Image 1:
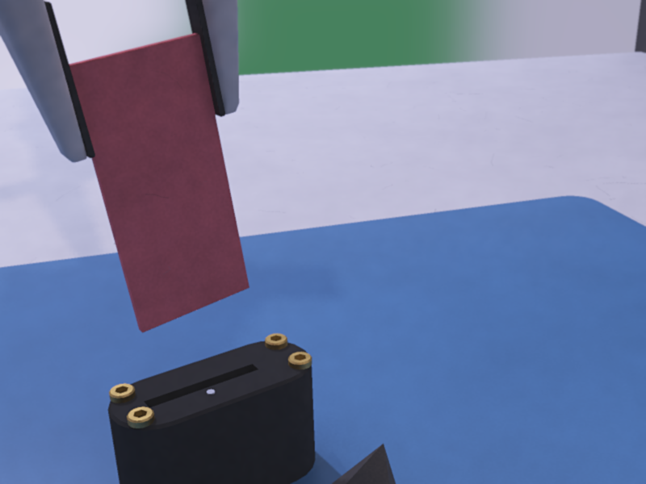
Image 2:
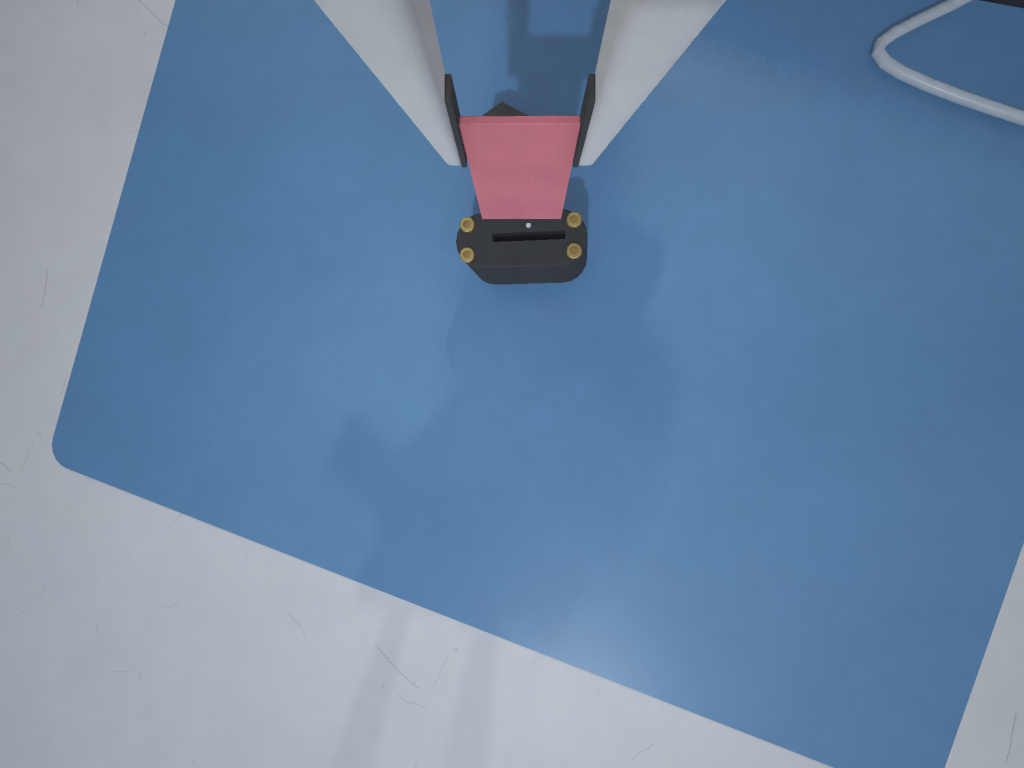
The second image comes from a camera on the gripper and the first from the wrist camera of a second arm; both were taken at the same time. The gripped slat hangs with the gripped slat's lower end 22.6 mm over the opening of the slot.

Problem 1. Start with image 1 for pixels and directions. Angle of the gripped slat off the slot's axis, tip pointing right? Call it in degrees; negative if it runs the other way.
7
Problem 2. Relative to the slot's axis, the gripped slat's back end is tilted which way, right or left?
left
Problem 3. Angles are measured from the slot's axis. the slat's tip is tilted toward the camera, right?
no
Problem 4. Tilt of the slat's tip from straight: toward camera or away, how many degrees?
Away, 3°
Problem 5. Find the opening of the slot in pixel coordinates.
(203, 384)
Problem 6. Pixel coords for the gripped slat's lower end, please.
(196, 308)
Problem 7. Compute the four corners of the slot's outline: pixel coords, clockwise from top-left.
(143, 401), (252, 363), (258, 369), (149, 408)
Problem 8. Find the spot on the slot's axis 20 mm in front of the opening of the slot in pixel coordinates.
(196, 317)
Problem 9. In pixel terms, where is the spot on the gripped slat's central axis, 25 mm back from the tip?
(174, 218)
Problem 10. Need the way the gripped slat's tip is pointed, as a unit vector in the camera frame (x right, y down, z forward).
[0.13, 0.89, 0.44]
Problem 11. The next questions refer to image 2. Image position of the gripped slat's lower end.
(521, 216)
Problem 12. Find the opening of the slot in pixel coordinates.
(528, 236)
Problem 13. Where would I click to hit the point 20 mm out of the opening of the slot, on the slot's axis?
(522, 219)
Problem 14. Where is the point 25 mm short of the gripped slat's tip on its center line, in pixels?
(521, 188)
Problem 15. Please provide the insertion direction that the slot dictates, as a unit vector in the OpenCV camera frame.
[0.13, 0.01, 0.99]
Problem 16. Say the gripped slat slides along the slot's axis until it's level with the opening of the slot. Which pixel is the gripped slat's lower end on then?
(528, 235)
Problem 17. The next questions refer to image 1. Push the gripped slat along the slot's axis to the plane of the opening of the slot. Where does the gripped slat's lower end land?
(203, 385)
